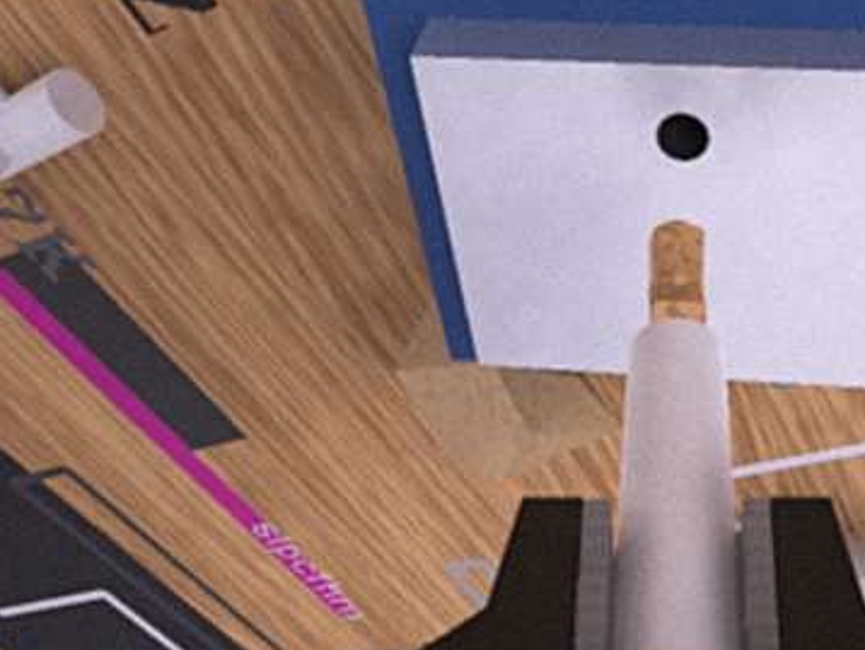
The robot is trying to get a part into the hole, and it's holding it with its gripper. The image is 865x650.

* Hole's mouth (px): (682, 137)
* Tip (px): (676, 241)
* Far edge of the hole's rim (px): (678, 161)
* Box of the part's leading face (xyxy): [649, 218, 703, 263]
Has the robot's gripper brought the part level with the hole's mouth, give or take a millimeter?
No
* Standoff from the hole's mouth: 14.9 mm
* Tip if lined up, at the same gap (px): (668, 212)
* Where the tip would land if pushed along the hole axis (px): (690, 166)
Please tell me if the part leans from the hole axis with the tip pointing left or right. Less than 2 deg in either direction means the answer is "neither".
Left
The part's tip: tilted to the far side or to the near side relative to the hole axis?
Far side
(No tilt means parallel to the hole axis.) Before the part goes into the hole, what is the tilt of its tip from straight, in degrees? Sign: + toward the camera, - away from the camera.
-2°
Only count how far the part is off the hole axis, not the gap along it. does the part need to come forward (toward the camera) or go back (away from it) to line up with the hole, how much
forward, 3.7 mm
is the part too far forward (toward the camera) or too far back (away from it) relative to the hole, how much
too far back, 3.7 mm
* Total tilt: 6 deg
